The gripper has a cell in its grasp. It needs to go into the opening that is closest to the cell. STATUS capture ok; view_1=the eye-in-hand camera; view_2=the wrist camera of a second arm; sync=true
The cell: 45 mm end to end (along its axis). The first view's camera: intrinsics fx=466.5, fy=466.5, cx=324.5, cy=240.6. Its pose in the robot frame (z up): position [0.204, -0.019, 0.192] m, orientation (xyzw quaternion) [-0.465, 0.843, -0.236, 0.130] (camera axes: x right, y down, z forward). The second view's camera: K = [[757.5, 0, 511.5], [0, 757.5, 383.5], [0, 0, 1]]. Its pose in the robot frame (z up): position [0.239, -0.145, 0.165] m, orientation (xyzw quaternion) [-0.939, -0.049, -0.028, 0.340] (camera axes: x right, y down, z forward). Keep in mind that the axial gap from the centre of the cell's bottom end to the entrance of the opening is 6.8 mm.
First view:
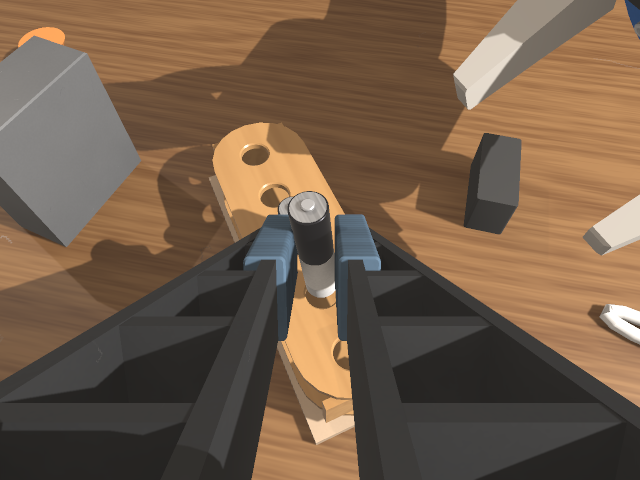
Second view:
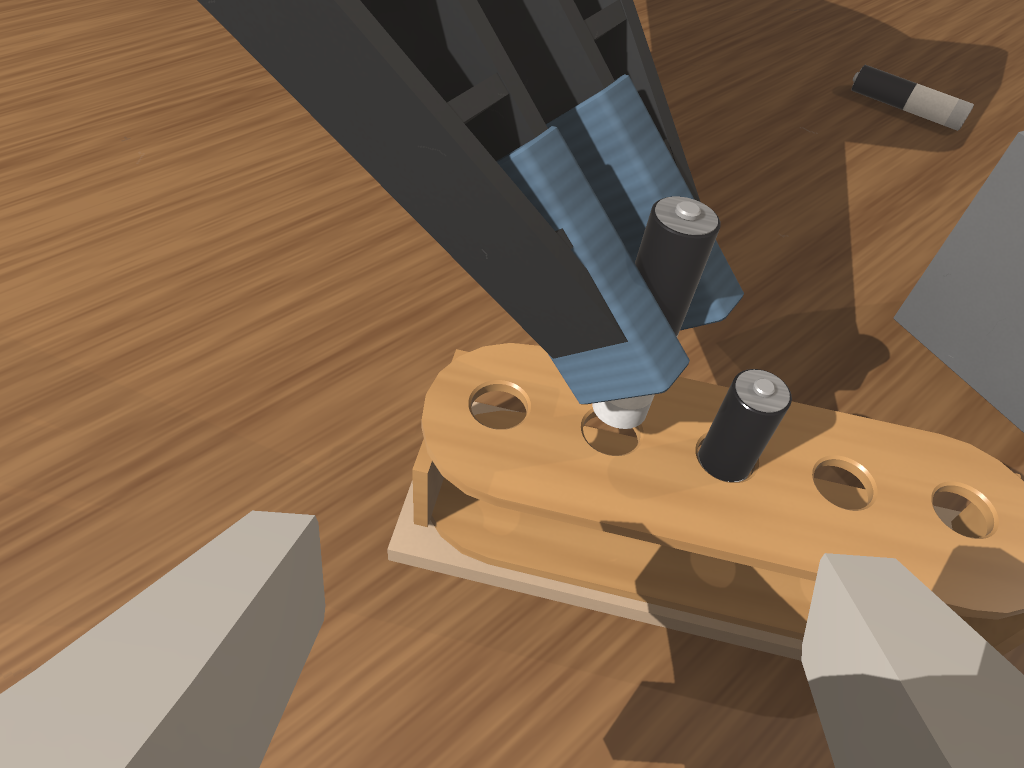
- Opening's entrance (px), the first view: (321, 292)
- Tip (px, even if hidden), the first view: (321, 283)
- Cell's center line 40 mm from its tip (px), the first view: (309, 215)
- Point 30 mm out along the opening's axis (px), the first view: (321, 248)
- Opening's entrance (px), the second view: (612, 429)
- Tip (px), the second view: (619, 408)
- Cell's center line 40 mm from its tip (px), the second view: (679, 236)
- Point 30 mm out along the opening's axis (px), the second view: (646, 323)
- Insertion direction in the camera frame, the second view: [-0.09, 0.63, 0.77]
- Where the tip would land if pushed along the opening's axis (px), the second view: (612, 429)
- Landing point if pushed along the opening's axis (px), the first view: (321, 292)
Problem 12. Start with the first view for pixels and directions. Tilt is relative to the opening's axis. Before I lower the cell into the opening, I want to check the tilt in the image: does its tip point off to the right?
Yes
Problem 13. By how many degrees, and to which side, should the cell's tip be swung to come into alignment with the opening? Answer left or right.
4 degrees, left
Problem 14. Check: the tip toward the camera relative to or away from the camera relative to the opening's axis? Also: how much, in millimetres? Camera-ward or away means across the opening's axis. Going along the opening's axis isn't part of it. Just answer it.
0.0 mm
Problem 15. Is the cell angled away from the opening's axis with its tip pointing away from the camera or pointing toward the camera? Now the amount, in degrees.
0°
